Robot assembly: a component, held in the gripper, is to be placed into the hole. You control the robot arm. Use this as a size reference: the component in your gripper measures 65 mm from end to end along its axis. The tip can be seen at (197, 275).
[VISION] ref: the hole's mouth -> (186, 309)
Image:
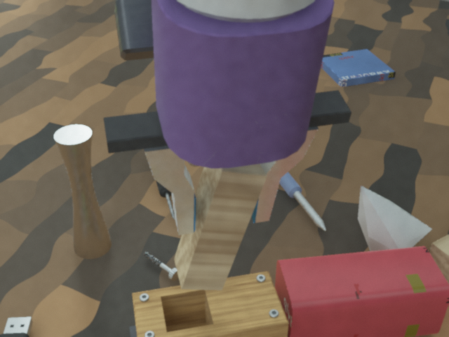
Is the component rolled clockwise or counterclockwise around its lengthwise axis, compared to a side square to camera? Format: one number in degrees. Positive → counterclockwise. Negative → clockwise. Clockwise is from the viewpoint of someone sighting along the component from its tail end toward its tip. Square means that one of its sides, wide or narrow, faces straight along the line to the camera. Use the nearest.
26
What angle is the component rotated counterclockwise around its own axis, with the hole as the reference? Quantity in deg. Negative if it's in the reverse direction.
1
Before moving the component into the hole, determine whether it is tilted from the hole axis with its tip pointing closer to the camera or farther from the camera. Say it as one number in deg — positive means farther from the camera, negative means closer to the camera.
-3
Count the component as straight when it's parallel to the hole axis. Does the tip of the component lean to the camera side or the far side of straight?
It leans to the camera side, by 3°.
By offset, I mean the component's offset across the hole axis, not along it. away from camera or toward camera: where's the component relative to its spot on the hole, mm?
away from camera, 6.0 mm
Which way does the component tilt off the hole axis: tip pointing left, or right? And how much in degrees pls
left, 16°
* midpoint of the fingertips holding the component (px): (222, 219)
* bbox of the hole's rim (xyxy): [160, 289, 213, 332]
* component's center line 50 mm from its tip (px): (228, 188)
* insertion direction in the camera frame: [0.00, 0.81, 0.58]
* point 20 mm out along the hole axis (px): (184, 280)
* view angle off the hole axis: 41°
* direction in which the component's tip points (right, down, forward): [-0.28, 0.82, 0.50]
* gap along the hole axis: 16.7 mm
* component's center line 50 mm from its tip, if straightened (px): (194, 189)
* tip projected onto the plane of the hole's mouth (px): (198, 299)
